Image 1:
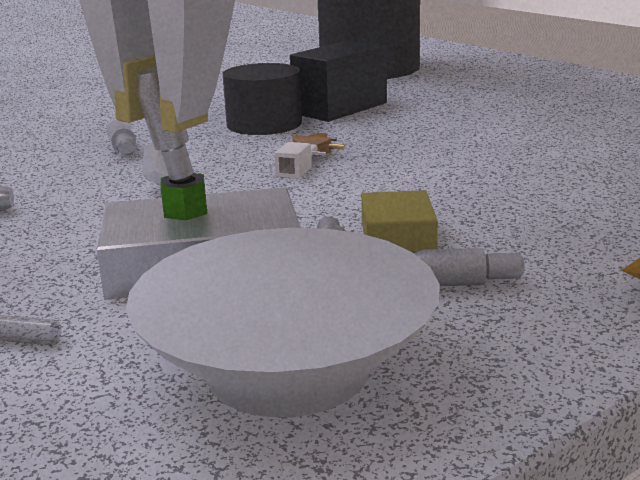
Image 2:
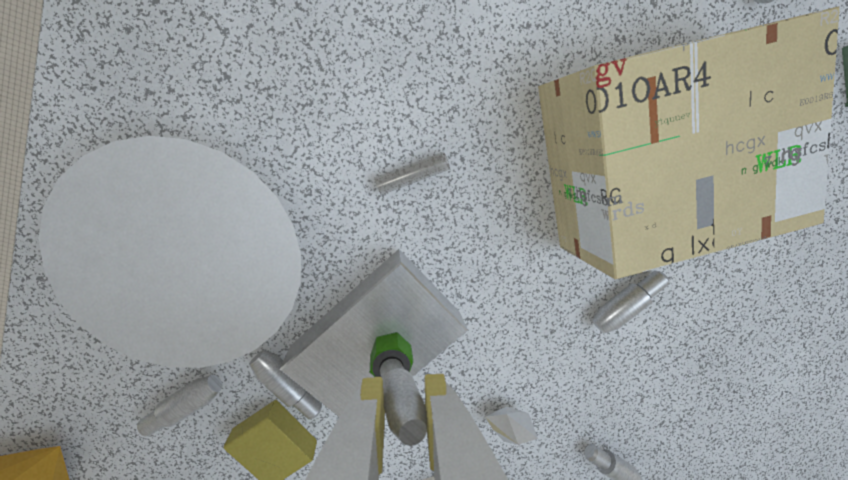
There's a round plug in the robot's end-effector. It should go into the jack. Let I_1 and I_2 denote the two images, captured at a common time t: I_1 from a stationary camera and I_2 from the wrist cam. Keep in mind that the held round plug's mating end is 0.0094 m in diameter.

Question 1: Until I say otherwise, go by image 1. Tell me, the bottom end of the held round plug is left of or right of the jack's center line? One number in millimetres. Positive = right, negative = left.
0
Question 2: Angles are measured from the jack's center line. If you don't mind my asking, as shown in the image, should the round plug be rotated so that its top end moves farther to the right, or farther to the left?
Its top end should move 10.7° farther to the right.
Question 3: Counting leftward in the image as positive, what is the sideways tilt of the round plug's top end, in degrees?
10.7°
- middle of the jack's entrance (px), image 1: (182, 179)
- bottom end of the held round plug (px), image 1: (182, 178)
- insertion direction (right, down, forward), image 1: [0.04, 0.92, 0.40]
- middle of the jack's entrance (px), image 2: (391, 367)
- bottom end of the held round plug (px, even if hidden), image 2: (390, 368)
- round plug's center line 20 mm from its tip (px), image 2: (399, 393)
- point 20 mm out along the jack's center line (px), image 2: (392, 399)
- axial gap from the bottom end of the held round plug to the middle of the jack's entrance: 1 mm
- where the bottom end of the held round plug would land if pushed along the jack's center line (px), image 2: (390, 366)
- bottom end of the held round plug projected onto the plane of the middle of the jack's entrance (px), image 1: (182, 180)
